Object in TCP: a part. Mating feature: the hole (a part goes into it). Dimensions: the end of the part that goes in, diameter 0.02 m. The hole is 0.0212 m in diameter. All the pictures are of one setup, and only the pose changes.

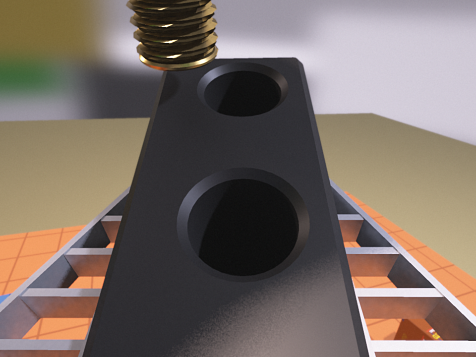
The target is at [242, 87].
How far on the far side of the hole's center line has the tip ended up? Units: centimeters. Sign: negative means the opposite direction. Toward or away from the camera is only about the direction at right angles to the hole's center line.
0.26
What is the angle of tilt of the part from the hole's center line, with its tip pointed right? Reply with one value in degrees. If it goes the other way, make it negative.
-2
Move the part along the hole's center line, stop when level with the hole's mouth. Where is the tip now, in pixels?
[184, 86]
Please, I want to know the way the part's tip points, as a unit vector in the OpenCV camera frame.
[0.00, 0.73, 0.68]
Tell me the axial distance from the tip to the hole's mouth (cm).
0.88

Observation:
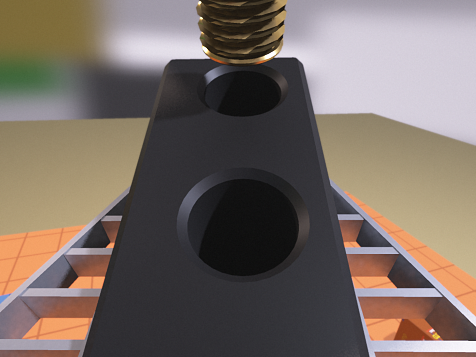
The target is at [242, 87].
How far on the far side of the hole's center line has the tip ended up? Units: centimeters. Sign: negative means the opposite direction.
-0.02
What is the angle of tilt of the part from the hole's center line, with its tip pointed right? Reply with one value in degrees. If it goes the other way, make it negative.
0
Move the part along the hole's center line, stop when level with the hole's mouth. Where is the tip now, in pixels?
[242, 87]
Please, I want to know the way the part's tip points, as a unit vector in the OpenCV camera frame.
[0.02, 0.63, 0.78]
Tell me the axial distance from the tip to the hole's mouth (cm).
1.17

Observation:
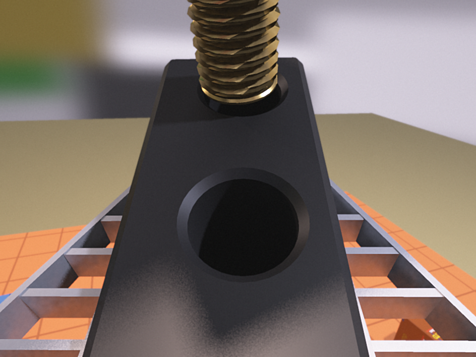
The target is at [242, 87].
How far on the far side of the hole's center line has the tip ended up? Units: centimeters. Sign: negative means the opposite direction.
-0.27
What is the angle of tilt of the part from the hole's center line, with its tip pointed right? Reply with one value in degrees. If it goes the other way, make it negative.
2
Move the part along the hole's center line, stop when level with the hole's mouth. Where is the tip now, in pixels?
[239, 93]
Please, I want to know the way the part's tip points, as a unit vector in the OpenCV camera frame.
[0.06, 0.66, 0.75]
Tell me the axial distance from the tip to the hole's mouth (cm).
0.27

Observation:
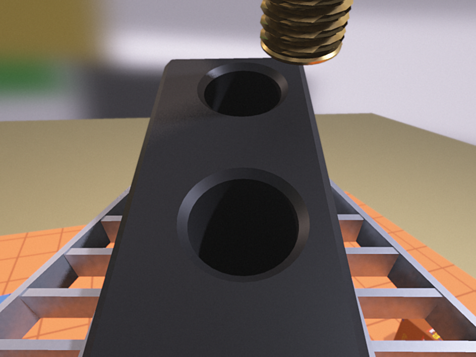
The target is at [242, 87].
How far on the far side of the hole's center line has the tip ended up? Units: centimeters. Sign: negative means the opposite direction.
0.20
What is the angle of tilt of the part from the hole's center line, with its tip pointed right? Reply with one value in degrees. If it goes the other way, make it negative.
0
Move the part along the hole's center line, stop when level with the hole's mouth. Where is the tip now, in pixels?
[294, 84]
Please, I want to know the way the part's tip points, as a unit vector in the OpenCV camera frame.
[0.02, 0.63, 0.78]
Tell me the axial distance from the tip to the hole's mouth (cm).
1.11

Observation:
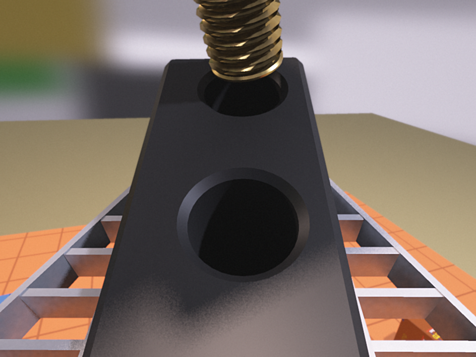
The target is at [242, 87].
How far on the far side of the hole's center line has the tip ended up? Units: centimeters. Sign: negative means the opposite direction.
0.50
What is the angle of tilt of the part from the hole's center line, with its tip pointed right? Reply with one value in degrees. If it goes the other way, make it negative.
9
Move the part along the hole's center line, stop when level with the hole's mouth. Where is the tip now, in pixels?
[247, 76]
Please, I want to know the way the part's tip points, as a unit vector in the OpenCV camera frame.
[0.17, 0.65, 0.74]
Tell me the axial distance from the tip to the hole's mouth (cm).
0.38

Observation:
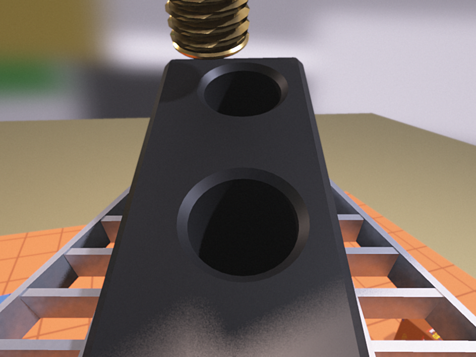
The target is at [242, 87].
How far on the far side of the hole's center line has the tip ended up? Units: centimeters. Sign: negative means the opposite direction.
0.57
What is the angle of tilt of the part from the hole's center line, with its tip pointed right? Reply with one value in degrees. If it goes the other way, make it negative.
0
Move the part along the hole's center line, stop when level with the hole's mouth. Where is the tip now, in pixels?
[214, 76]
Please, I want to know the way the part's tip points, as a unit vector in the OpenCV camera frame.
[0.02, 0.64, 0.77]
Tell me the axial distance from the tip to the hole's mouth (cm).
1.00
